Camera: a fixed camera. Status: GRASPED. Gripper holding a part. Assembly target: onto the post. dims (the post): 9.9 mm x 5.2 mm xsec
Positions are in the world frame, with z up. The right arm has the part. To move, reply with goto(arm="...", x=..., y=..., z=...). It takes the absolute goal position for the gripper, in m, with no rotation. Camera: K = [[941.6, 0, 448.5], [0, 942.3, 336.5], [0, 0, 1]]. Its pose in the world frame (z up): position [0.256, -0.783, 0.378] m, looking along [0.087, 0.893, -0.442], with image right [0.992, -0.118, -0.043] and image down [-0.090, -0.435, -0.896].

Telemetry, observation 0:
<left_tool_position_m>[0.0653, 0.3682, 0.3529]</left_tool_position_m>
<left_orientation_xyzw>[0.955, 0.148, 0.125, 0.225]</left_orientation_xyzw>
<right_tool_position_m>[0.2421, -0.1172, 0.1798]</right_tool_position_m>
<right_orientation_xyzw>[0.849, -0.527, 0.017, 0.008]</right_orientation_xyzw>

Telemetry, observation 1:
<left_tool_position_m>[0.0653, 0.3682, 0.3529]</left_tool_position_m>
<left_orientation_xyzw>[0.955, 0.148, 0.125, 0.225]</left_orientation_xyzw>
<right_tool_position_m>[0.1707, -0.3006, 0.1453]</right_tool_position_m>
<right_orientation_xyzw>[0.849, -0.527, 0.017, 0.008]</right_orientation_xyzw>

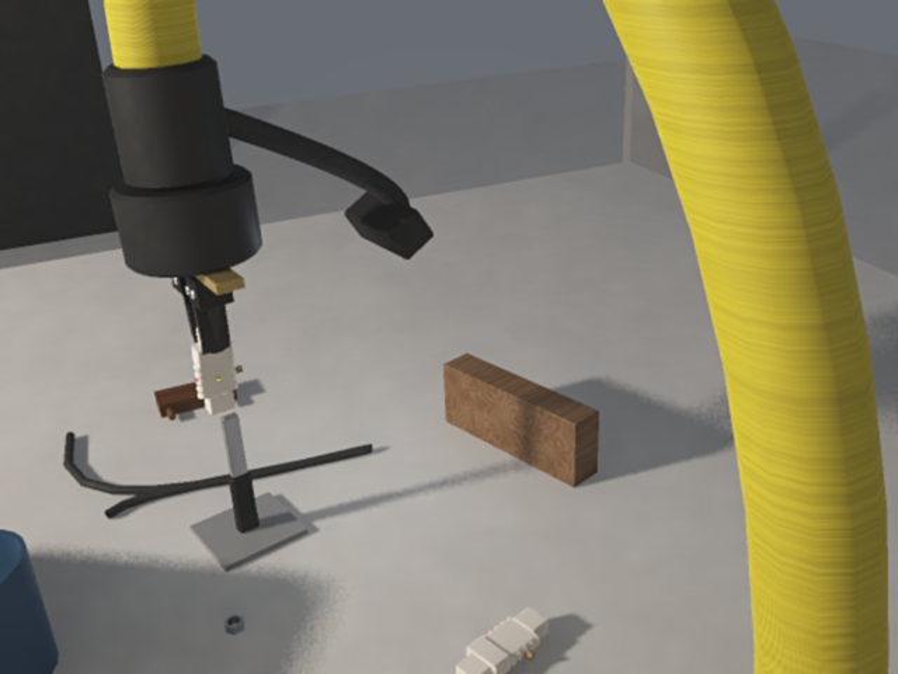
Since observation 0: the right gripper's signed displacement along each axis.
[-0.0714, -0.1834, -0.0345]
